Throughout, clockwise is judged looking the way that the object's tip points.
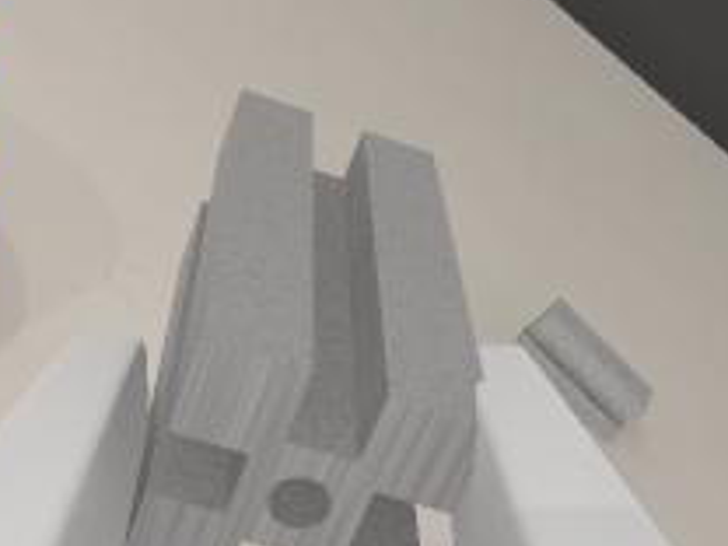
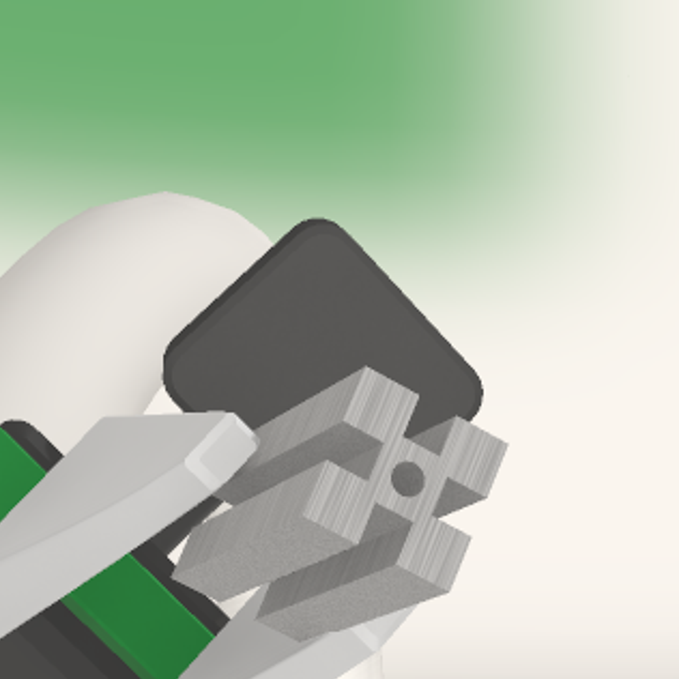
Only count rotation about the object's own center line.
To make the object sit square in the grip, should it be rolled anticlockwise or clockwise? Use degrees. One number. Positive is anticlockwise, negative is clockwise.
+18
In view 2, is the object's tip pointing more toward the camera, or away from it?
Toward
